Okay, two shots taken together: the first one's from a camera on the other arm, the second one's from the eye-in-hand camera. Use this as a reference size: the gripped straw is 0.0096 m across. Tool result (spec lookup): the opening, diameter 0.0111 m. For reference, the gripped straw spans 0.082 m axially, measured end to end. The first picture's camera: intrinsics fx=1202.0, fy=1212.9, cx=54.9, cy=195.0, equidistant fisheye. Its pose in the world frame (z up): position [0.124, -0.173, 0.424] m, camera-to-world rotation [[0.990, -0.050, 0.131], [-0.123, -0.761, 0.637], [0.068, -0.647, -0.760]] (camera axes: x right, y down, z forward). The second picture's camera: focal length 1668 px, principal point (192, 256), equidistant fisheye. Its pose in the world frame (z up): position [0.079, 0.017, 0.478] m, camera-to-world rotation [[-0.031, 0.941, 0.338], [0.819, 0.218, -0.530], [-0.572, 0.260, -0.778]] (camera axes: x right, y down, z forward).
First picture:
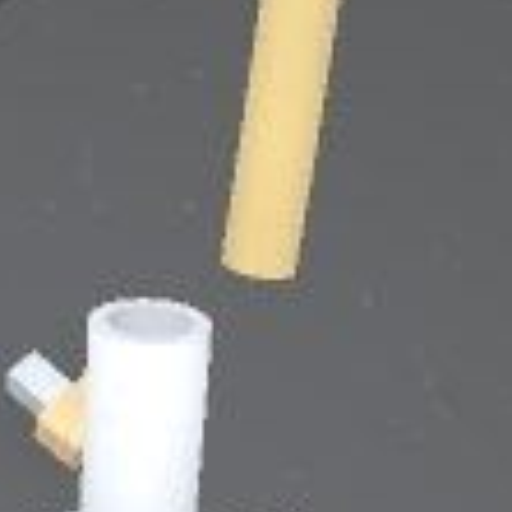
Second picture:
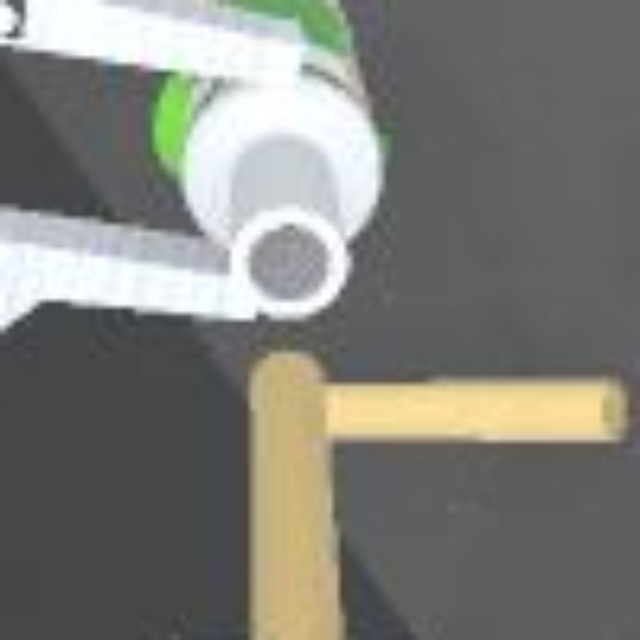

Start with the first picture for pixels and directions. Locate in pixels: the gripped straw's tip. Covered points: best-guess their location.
(258, 266)
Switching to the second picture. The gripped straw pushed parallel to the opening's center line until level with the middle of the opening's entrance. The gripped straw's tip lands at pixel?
(285, 358)
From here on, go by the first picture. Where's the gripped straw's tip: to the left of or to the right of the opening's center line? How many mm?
13 mm right
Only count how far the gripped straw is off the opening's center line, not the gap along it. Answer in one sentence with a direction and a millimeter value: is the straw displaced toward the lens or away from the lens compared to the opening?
It is displaced 4 mm away from the lens.
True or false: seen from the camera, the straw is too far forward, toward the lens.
False
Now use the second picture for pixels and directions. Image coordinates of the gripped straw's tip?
(287, 381)
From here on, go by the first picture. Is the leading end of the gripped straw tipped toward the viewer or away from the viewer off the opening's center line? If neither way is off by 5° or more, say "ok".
ok
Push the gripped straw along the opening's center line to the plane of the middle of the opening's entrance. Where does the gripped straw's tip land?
(253, 316)
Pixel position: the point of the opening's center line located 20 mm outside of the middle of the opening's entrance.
(158, 168)
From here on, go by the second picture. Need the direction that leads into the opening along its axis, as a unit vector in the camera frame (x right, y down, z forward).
[0.02, -0.38, 0.93]
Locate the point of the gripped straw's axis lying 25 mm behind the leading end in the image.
(291, 489)
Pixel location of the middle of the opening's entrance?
(288, 263)
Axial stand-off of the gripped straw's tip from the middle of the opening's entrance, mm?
7 mm
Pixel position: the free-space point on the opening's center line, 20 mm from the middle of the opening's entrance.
(293, 326)
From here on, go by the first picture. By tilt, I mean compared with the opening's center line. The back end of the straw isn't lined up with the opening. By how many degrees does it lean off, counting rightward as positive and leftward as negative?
+5°
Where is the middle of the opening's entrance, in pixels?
(150, 321)
